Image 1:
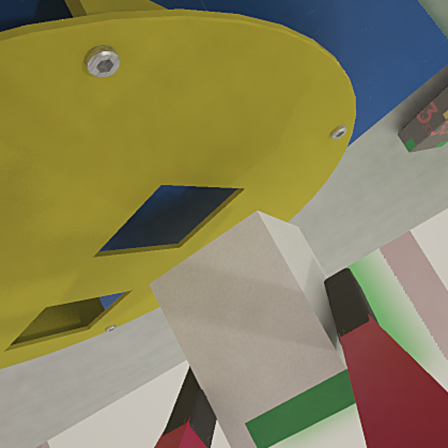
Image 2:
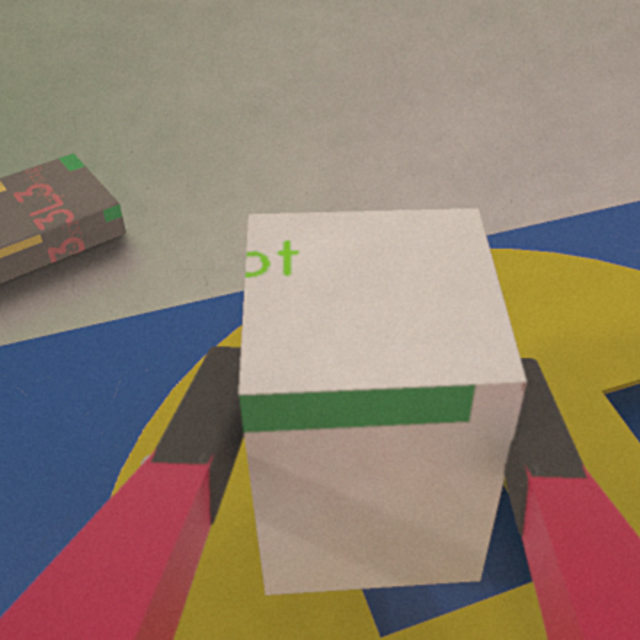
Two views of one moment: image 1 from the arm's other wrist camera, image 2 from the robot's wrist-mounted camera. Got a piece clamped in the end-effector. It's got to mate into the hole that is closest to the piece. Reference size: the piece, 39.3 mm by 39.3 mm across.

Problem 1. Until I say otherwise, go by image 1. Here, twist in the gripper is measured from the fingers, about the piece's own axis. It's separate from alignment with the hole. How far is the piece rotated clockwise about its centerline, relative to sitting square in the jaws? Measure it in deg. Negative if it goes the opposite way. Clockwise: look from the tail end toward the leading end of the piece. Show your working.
Across its leading end, its midline runs from [183, 283] to [280, 219]
Square in the fingers, that would run from [180, 283] to [282, 220]
So it's rolled about 6° anticlockwise
Final answer: -6
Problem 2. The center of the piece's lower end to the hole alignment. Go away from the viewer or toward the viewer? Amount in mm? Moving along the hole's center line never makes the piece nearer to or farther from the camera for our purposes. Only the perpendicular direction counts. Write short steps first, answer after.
Image 1: leading end at [230, 253], hole at [172, 221]
Image 2: leading end at [366, 495], hole at [432, 522]
Let g be the gap along the axis, d the offset away from image 1's camera, and s the offset to the right in image 1
s ≈ 12.2 mm
In image 1 it looks 16.8 mm out along the axis: 0.93 g + 0.37 d - 0.01 s = 16.8
In image 2 it looks 3.1 mm out along the axis: 0.52 g + 0.84 d + 0.12 s = 3.1
Solving: g = 23.1 mm, d = -12.4 mm
Final answer: 12.4 mm away
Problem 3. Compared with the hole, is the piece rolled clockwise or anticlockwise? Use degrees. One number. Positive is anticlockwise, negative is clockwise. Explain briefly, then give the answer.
Across its leading end, its midline runs from [183, 283] to [280, 219]
Matched to the hole, that would run from [193, 282] to [272, 218]
So it's rolled about 16° clockwise
Final answer: -16
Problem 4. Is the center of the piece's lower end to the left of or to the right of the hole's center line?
Right
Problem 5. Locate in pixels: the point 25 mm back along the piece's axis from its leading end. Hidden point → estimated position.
[267, 321]
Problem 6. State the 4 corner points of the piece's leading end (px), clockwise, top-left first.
[149, 284], [257, 210], [298, 226], [211, 283]
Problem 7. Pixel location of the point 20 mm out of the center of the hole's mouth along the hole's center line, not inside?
[197, 270]
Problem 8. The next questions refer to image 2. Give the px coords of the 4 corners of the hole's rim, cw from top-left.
[318, 475], [475, 428], [557, 572], [380, 638]
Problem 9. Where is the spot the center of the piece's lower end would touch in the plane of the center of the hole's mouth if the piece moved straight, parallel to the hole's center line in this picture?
[364, 554]
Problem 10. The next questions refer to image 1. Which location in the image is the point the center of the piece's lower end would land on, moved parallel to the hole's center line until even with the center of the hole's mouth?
[197, 192]
